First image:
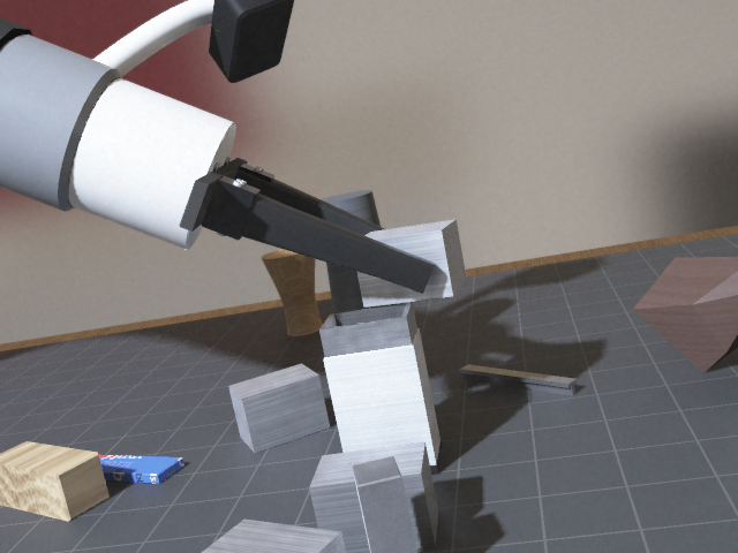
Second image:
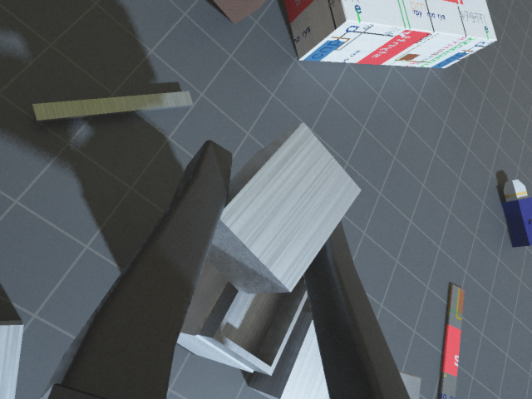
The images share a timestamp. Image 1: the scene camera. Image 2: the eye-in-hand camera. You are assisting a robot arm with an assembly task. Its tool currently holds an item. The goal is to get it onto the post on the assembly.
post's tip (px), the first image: [366, 315]
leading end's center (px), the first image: [416, 294]
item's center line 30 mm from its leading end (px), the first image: [404, 233]
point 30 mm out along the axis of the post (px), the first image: [353, 251]
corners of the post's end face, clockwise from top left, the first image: [330, 314], [412, 301], [406, 316], [319, 330]
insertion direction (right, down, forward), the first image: [0.19, 0.96, 0.20]
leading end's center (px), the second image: [249, 219]
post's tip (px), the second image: [269, 304]
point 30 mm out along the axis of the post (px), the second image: [322, 306]
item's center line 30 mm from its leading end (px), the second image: [295, 202]
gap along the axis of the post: 1 mm
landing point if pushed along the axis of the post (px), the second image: [248, 219]
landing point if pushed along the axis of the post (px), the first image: [416, 296]

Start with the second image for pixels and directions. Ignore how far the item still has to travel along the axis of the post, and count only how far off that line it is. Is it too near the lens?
Yes

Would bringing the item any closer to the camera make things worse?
Yes

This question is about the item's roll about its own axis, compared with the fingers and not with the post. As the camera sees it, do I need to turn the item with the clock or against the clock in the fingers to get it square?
against

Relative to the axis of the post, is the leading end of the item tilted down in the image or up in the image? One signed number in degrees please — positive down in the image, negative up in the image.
1

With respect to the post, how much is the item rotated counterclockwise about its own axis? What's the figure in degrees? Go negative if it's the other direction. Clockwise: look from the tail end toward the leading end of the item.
-10

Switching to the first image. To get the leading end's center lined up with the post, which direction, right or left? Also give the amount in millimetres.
left, 24 mm

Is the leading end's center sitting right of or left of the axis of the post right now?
right
